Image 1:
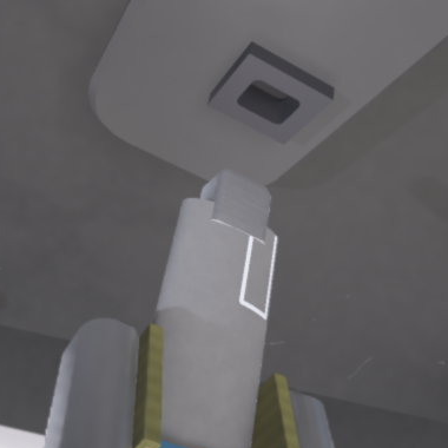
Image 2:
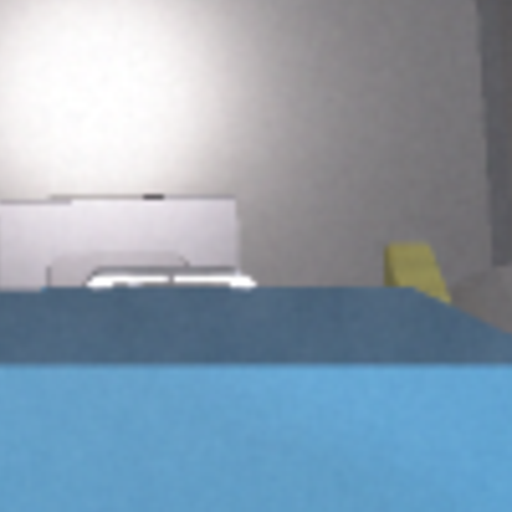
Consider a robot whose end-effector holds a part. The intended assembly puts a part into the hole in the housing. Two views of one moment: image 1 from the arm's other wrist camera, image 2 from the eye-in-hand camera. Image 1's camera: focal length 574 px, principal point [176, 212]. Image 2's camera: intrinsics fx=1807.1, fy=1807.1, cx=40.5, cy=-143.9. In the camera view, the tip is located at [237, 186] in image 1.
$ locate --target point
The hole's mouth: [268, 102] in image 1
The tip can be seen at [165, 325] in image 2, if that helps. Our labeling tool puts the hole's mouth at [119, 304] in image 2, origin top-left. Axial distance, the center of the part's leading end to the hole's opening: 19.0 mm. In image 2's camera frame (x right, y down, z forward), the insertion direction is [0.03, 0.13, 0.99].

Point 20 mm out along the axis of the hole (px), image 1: [253, 195]
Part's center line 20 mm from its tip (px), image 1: [215, 305]
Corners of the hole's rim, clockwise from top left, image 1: [256, 77], [303, 103], [279, 126], [234, 102]
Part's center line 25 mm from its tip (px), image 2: [183, 382]
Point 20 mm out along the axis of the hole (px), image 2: [124, 345]
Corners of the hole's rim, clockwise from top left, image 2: [47, 253], [186, 249], [191, 356], [50, 360]
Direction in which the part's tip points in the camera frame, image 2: [0.04, 0.15, 0.99]
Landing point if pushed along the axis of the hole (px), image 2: [154, 289]
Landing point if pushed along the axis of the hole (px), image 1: [253, 99]
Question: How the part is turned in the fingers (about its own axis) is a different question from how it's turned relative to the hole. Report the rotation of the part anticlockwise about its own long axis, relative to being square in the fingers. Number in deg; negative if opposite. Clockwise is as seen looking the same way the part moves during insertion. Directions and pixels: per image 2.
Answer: 0
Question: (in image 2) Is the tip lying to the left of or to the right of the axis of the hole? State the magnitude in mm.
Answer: 2.4 mm right
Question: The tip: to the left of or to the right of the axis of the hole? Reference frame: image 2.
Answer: Right
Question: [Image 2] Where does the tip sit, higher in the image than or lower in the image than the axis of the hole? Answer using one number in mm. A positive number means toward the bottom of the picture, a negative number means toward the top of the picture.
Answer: -1.0
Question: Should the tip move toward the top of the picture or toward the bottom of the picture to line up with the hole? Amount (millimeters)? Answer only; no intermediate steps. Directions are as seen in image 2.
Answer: 1.0 mm down
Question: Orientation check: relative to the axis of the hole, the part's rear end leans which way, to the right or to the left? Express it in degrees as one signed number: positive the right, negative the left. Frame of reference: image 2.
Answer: 0
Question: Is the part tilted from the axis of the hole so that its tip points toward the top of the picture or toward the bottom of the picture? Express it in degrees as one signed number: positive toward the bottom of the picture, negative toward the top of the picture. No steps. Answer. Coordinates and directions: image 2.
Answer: +1
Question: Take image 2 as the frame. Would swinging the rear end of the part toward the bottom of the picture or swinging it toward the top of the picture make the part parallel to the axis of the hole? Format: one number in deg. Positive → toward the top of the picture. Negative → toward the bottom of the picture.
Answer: -1
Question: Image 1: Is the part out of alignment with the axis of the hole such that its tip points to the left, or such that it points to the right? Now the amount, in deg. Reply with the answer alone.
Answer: 0°
